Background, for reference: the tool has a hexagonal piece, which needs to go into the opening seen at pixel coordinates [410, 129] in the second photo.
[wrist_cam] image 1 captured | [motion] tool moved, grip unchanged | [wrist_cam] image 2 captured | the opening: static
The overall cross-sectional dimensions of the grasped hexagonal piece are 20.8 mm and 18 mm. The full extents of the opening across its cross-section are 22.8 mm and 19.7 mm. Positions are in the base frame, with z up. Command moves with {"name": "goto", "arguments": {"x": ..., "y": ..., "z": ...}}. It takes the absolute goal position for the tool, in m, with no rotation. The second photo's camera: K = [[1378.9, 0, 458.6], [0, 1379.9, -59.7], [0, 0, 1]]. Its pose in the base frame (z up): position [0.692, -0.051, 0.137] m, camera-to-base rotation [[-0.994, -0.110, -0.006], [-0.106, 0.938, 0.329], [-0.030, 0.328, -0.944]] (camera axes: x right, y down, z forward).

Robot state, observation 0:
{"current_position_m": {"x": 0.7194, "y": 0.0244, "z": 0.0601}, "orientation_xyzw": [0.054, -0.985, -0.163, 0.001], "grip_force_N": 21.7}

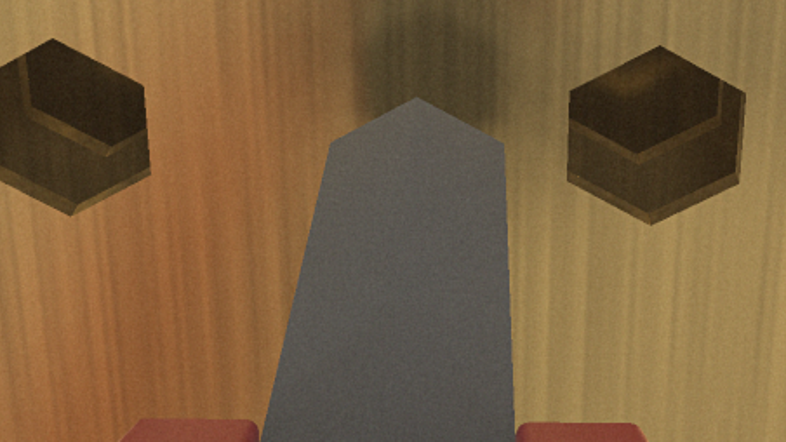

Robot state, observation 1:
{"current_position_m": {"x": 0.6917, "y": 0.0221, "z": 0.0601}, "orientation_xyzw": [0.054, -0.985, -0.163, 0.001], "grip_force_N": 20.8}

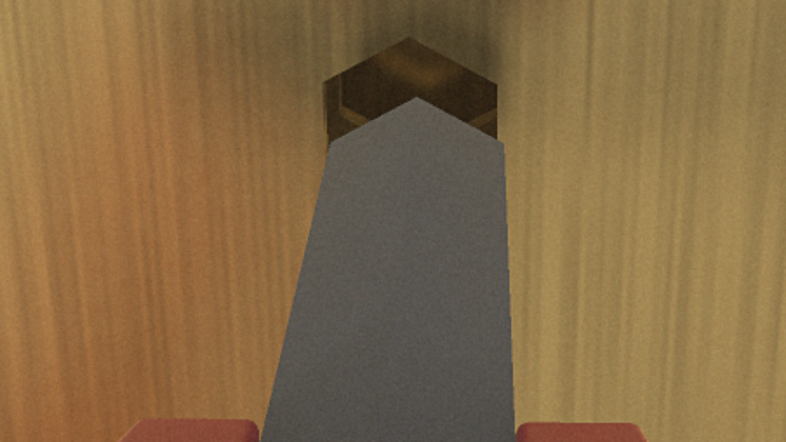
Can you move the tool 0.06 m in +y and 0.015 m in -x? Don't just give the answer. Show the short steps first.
Now at {"x": 0.6917, "y": 0.0221, "z": 0.0601}
Move by {"x": -0.0150, "y": 0.0600, "z": 0.0000}
x: 0.6917 - 0.0150 = 0.6767
y: 0.0221 + 0.0600 = 0.0821
z: 0.0601 + 0.0000 = 0.0601
Final answer: {"name": "goto", "arguments": {"x": 0.6767, "y": 0.0821, "z": 0.0601}}
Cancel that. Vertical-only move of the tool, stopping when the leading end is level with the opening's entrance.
{"name": "goto", "arguments": {"x": 0.6917, "y": 0.0221, "z": 0.0472}}
